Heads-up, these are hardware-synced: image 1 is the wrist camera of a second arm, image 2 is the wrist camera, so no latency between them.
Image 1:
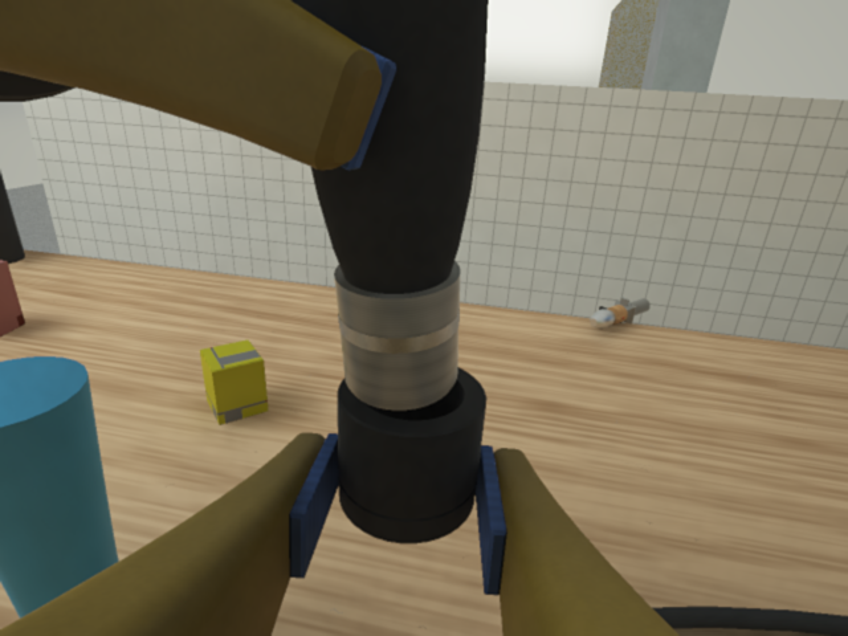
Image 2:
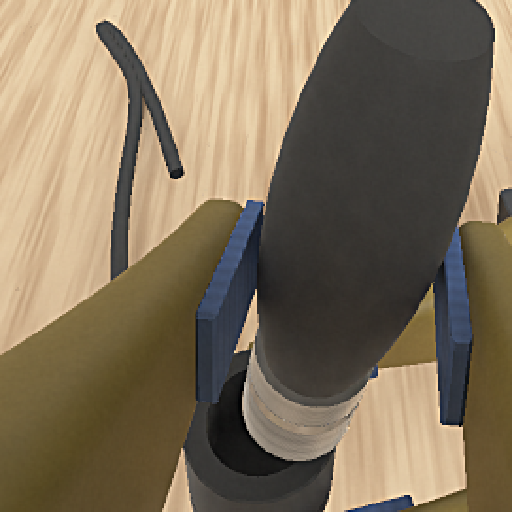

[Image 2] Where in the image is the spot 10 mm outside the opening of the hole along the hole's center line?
[261, 389]
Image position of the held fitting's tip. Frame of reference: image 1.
[401, 375]
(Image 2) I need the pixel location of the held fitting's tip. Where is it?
[297, 404]
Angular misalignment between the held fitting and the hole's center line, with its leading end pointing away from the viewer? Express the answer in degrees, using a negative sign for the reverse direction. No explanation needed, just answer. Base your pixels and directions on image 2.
+2
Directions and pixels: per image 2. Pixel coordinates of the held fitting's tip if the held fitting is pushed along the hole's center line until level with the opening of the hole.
[295, 422]
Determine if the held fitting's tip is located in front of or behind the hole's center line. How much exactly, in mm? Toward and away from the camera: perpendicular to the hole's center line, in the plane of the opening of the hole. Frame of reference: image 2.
In front, 1 mm
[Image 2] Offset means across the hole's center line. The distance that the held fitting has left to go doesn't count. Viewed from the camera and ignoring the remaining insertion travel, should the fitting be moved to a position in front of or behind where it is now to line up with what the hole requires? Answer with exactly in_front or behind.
behind
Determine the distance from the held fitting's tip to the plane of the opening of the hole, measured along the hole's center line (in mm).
6 mm
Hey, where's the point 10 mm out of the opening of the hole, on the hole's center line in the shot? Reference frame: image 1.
[415, 342]
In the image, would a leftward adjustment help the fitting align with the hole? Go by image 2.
Yes
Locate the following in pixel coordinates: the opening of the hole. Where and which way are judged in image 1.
[412, 390]
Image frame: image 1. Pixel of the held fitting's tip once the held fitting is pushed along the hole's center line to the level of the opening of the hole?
[400, 406]
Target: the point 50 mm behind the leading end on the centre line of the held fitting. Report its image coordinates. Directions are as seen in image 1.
[389, 49]
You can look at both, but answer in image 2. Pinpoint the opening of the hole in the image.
[261, 418]
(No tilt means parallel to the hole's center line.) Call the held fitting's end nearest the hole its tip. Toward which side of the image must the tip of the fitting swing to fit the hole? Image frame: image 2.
Right
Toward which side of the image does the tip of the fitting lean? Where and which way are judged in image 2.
Left
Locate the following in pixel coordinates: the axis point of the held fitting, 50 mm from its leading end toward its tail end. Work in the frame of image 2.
[354, 229]
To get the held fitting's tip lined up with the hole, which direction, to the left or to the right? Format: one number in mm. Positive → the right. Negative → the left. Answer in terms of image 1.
+2
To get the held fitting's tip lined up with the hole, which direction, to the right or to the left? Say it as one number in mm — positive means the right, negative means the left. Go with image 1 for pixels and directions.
+2
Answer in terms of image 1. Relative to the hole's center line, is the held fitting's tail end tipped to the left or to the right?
Left
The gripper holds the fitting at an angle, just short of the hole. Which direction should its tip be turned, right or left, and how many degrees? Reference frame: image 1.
Left, 4 degrees
